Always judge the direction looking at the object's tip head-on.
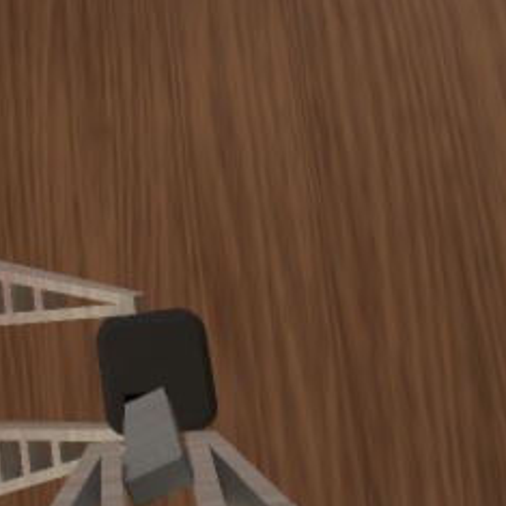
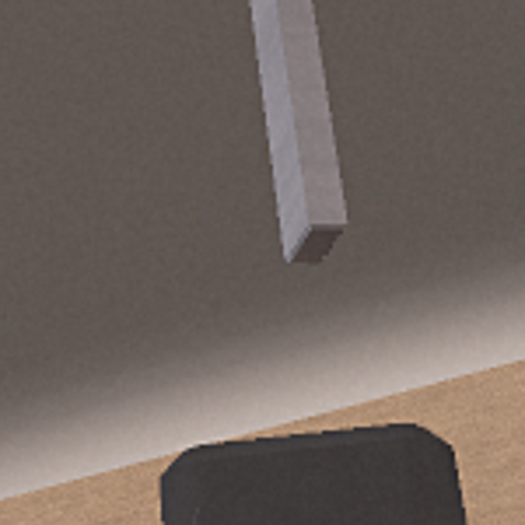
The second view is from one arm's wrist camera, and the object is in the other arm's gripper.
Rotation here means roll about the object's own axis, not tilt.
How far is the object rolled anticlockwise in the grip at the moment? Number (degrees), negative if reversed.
-18
